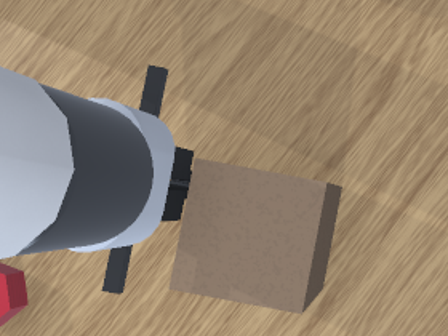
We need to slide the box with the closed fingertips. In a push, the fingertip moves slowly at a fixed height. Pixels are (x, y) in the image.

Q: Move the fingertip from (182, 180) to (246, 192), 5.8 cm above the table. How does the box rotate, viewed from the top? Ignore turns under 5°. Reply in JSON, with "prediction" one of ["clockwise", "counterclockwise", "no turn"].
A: {"prediction": "clockwise"}
